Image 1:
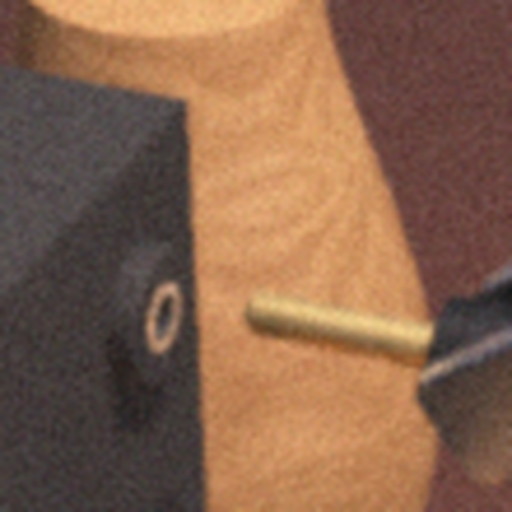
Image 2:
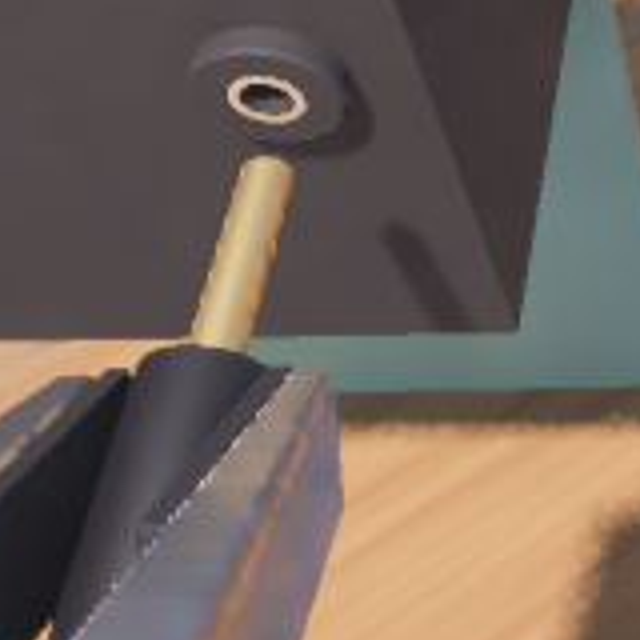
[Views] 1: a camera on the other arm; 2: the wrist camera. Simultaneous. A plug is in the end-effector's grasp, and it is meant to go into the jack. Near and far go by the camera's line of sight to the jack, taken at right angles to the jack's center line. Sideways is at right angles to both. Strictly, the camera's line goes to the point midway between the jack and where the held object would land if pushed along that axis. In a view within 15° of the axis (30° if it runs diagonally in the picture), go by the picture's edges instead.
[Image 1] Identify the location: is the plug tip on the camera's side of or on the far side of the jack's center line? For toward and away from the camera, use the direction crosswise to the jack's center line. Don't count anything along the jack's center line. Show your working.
Image 1: tip at [250, 310], jack at [164, 317]
Image 2: tip at [270, 166], jack at [266, 99]
Let g be the gap along the axis, d the offset away from image 1's camera, and s the offset downward in image 1
s ≈ -2.1 mm
In image 1 it looks 7.2 mm out along the axis: 0.93 g + 0.38 d = 7.2
In image 2 it looks 1.7 mm across the axis (right is positive): 0.99 d - 0.15 s = 1.7
Solving: g = 7.2 mm, d = 1.4 mm
So: Far side
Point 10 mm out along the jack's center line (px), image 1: [270, 339]
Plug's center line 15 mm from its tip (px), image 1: [411, 343]
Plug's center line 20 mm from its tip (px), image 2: [200, 403]
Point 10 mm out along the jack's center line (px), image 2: [234, 203]
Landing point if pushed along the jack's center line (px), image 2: [292, 92]
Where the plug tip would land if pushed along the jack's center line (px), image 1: [174, 295]
